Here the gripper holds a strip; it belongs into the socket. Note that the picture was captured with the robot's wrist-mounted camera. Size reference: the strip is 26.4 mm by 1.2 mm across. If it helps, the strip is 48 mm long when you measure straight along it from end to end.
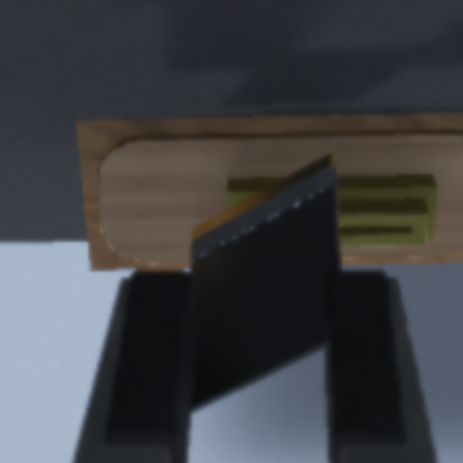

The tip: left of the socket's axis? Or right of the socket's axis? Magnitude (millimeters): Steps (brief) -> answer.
Tip at [262, 193], socket at [333, 231]
Gap along the axis ≈ 5.1 mm
Pushed straight in, it lands at [262, 177]
Its miss has a component of 65.8 px left
Scale that way ≈ 6.01 px/mm
Offset = 65.8 / 6.01 = 10.9 mm
Answer: 10.9 mm left
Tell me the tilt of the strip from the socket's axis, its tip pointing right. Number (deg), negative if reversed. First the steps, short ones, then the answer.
Tip at [262, 193]
30 mm back along its center line: [260, 299]
If it were straight, that would be at [269, 297]
The difference has a component of 8.8 px left
At about 7.0 px/mm, that's 8.8 / 7.0 = 1.3 mm
Its rear end leans asin(1.3 / 30) = 2° that way, so its tip points right
Answer: 2
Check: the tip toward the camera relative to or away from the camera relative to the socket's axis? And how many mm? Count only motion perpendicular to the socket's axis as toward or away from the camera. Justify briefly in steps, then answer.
Tip at [262, 193], socket at [333, 231]
Gap along the axis ≈ 5.1 mm
Pushed straight in, it lands at [262, 177]
Its miss has a component of 61.0 px toward the camera
Scale that way ≈ 5.2 px/mm
Offset = 61.0 / 5.2 = 11.7 mm
Answer: 11.7 mm toward
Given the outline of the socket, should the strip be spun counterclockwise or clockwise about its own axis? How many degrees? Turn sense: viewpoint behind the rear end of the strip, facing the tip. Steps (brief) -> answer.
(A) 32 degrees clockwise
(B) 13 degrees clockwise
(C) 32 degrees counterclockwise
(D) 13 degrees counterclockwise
Across its tip, its midline runs from [194, 229] to [333, 154]
Matched to the socket, that would run from [180, 193] to [345, 193]
So it's rolled about 32° counterclockwise
Answer: A
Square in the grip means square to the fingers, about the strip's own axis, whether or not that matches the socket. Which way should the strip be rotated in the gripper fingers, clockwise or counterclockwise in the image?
Clockwise
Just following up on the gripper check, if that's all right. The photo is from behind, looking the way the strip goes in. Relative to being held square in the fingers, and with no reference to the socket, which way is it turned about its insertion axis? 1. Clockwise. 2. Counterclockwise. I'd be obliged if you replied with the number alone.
2
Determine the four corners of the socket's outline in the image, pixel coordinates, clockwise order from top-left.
[254, 229], [413, 225], [412, 233], [254, 237]
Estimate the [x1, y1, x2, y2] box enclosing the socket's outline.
[254, 225, 413, 237]
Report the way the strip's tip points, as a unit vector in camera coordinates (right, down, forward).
[0.00, -0.57, 0.82]
